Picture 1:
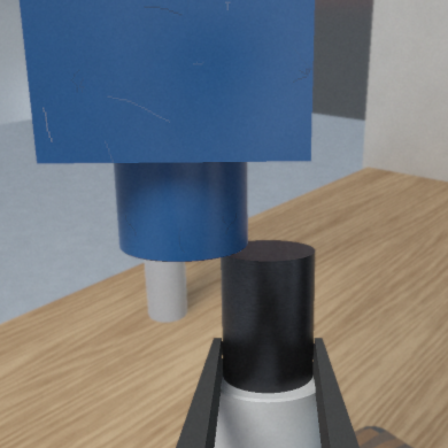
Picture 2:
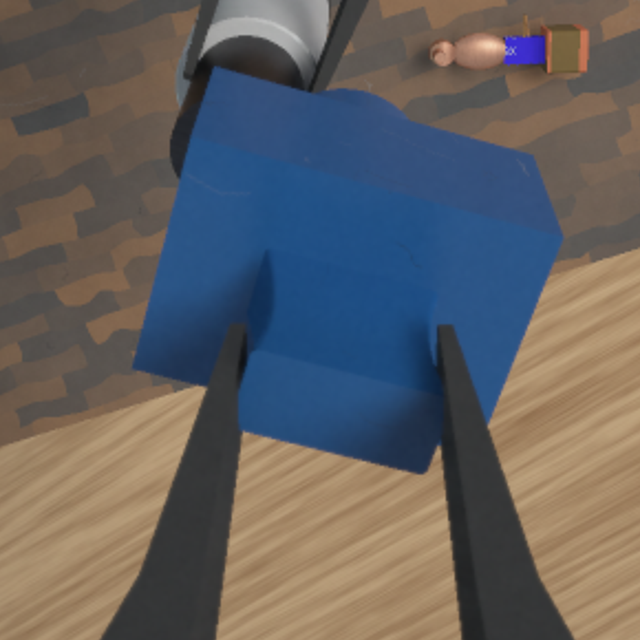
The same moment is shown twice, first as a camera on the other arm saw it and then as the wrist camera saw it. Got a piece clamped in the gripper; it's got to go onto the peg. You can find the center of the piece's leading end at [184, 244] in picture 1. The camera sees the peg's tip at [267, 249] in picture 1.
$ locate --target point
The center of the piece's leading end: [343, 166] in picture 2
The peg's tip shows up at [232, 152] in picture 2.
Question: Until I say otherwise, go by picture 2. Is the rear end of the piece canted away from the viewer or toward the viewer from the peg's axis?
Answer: toward
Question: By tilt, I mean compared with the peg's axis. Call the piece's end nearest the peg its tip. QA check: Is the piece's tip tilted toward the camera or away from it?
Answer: The tip is tilted 3° away from the camera.
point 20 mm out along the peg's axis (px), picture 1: [267, 174]
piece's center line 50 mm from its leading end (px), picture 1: [176, 34]
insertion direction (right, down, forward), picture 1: [0.00, 0.97, 0.26]
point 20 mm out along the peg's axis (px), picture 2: [221, 196]
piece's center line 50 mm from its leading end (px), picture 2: [342, 281]
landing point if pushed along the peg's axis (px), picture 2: [343, 159]
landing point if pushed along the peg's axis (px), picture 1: [184, 255]
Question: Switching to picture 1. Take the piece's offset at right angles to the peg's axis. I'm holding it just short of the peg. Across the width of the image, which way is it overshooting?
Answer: To the left.
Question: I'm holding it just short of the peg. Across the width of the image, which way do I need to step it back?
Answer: To the right.
